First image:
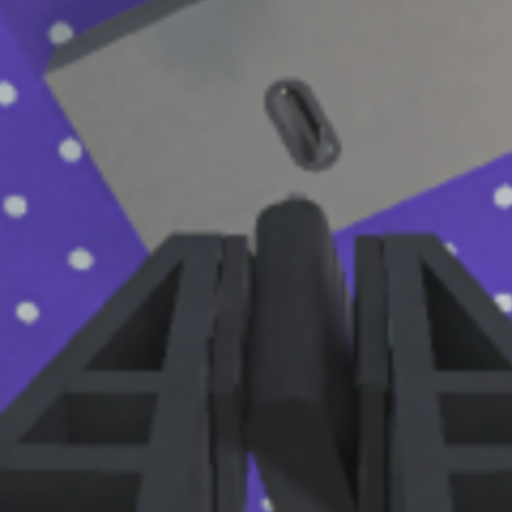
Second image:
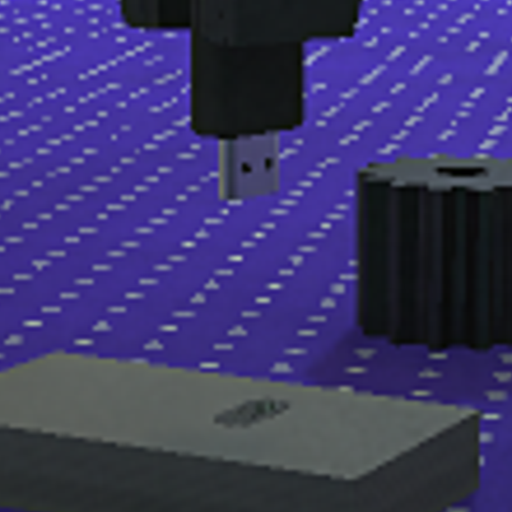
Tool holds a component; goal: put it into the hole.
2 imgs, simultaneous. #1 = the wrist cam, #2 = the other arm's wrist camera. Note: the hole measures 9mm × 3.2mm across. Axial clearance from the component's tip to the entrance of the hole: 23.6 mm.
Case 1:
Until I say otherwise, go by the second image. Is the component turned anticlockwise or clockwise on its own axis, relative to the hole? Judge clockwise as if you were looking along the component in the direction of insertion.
Clockwise
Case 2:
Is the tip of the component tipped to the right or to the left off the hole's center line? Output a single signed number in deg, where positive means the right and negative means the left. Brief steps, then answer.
Tip at (248, 195)
10 mm back along its center line: (248, 102)
If it were straight, that would be at (248, 102)
The difference has a component of 0.0 px to the right
At about 9.57 px/mm, that's 0.0 / 9.57 = 0.0 mm
Its rear end leans asin(0.0 / 10) = 0° that way
=> 0
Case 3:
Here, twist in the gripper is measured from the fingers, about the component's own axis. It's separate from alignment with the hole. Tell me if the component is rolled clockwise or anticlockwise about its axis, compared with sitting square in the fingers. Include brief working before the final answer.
Across its tip, its midline runs from (239, 194) to (257, 197)
Square in the fingers, that would run from (242, 193) to (255, 197)
So it's rolled about 15° anticlockwise
=> Anticlockwise
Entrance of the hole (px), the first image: (302, 125)
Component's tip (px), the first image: (305, 229)
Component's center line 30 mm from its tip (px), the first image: (302, 407)
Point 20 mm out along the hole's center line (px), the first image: (300, 211)
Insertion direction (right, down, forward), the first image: [-0.01, -0.34, 0.94]
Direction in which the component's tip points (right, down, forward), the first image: [-0.01, -0.34, 0.94]
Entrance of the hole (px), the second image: (252, 412)
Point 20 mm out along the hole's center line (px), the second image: (251, 229)
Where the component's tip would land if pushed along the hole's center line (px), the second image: (249, 410)
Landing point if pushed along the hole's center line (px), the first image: (308, 125)
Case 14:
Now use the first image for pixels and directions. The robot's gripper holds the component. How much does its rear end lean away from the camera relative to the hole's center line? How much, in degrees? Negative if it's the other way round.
0
